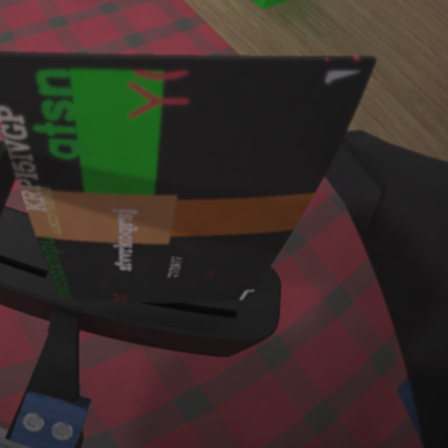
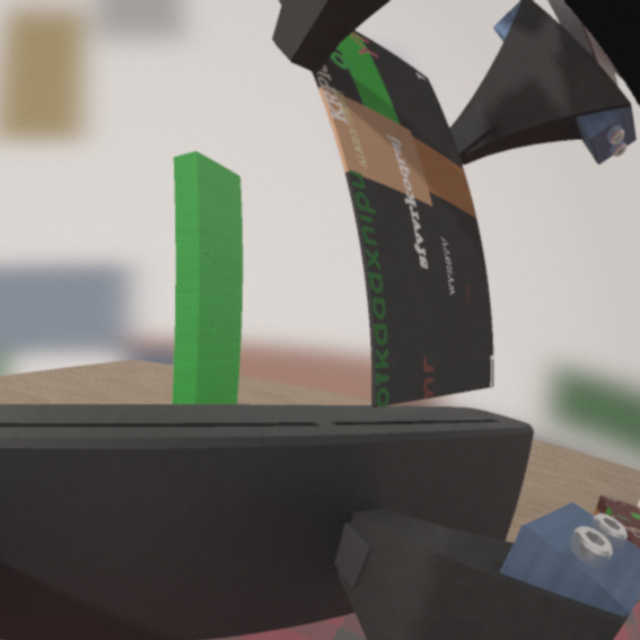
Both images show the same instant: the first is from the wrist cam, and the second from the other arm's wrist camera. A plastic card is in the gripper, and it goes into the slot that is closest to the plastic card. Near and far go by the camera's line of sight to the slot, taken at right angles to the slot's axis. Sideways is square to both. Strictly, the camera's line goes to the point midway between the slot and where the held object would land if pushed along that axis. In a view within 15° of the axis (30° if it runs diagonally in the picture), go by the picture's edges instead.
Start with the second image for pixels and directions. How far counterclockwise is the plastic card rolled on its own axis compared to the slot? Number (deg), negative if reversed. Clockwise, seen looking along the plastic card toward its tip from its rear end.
+10.6

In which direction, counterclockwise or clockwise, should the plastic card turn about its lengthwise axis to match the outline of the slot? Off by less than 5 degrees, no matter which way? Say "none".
clockwise

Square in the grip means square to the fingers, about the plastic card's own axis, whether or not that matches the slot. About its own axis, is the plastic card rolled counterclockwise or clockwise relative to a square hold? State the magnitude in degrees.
clockwise, 2.6 degrees

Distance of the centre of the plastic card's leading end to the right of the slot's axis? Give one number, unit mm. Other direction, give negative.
+2.4
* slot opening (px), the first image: [147, 300]
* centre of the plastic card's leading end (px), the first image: [154, 301]
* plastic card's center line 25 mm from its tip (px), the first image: [160, 267]
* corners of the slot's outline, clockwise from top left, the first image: [58, 273], [237, 310], [236, 318], [56, 281]
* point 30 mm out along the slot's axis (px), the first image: [161, 268]
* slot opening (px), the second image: [434, 422]
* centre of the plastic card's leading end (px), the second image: [448, 394]
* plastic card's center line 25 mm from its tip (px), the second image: [441, 269]
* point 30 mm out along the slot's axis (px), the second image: [441, 273]
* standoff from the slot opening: 5.9 mm
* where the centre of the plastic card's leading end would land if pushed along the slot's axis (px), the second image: [444, 423]
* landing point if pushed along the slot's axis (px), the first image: [152, 306]
